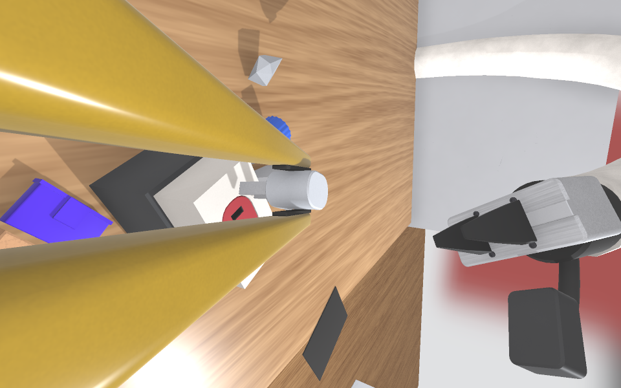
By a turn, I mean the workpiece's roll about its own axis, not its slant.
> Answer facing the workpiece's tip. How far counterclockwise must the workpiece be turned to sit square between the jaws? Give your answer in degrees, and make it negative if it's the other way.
-10
